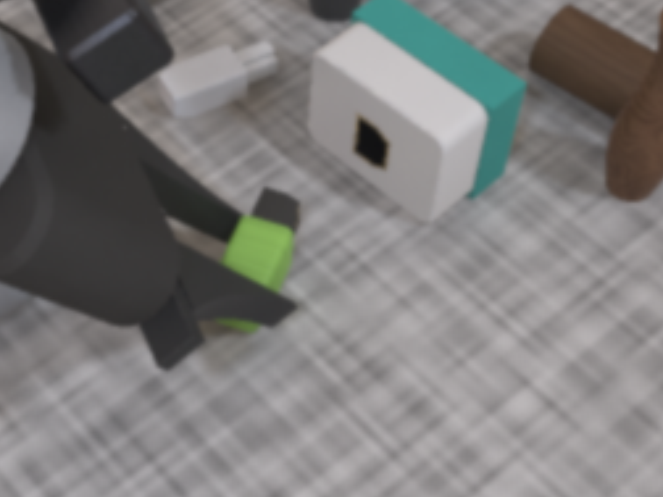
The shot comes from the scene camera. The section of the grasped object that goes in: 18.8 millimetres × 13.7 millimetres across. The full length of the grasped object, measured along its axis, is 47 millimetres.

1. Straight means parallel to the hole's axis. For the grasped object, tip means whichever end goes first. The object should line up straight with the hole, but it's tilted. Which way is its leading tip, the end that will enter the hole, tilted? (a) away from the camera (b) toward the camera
a
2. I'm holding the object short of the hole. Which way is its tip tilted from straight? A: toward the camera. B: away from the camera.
B
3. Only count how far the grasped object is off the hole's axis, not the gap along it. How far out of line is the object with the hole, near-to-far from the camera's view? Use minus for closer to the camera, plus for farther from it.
+9.6 mm
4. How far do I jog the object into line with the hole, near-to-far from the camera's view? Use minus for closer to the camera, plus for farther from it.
-9.6 mm
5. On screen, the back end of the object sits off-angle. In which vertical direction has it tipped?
Down
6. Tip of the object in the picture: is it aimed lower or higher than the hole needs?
higher
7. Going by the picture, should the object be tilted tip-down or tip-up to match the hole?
tip-down
